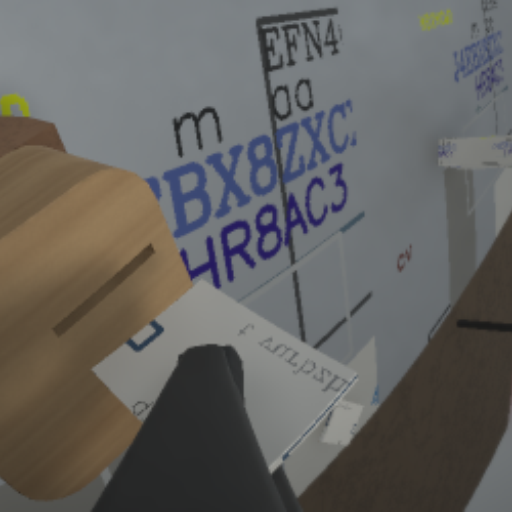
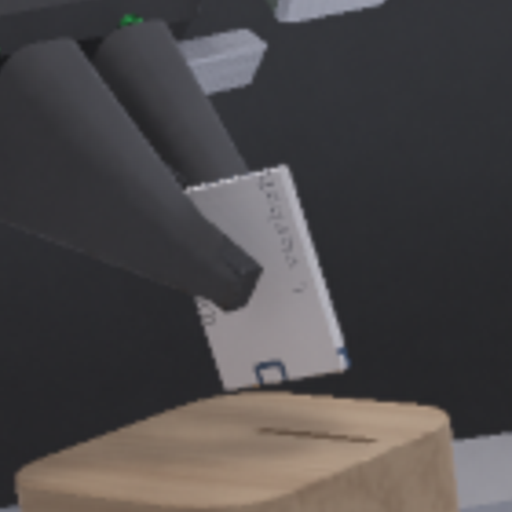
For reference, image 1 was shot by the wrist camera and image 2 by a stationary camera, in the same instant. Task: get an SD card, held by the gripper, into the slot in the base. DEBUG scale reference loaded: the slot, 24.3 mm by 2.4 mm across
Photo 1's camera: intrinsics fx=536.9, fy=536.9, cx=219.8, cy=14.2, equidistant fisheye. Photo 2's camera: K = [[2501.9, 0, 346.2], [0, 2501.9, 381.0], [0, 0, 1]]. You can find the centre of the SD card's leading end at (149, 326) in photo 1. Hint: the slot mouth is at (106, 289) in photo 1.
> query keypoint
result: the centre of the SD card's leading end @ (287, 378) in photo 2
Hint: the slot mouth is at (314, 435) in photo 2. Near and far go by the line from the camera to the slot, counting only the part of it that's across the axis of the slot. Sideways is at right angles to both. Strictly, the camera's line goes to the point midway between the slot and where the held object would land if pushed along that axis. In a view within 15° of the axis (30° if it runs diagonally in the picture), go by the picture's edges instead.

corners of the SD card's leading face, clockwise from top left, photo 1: (90, 368), (201, 278), (204, 285), (96, 375)
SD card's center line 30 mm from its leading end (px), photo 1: (289, 433)
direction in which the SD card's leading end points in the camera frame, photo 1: [-0.67, -0.11, 0.74]
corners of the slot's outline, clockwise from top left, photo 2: (251, 431), (261, 427), (379, 439), (369, 443)
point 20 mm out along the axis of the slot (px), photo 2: (298, 310)
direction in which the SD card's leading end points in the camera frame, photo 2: [0.30, 0.94, 0.17]
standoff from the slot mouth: 10.0 mm
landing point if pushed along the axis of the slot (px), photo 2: (294, 441)
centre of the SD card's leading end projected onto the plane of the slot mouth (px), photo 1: (110, 306)
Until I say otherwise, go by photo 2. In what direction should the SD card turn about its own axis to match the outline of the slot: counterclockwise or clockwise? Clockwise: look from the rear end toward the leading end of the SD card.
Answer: clockwise
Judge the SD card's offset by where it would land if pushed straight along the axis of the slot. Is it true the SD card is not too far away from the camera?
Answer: Yes
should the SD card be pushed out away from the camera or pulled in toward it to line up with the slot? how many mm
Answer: pushed out away from the camera, 2.1 mm
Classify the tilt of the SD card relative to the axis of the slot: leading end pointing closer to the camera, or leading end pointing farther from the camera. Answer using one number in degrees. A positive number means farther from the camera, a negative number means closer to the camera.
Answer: -3.3
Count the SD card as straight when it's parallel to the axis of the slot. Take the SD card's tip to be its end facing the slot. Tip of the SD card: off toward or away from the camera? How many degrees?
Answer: Toward, 3.3°
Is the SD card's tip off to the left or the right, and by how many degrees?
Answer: The right, 10.5°
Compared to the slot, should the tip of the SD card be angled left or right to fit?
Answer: Left.
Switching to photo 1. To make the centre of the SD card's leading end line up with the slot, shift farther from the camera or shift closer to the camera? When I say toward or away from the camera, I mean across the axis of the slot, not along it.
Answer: closer
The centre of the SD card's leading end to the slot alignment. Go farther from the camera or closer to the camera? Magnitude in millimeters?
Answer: closer, 2.9 mm
